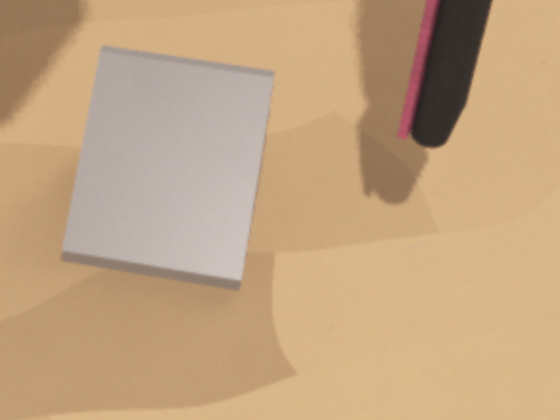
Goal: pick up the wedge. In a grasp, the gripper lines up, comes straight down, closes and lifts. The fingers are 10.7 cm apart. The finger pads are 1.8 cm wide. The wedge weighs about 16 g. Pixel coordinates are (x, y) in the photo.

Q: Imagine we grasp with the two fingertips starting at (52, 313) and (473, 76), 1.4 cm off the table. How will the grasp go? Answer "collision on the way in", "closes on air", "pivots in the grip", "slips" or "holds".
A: slips
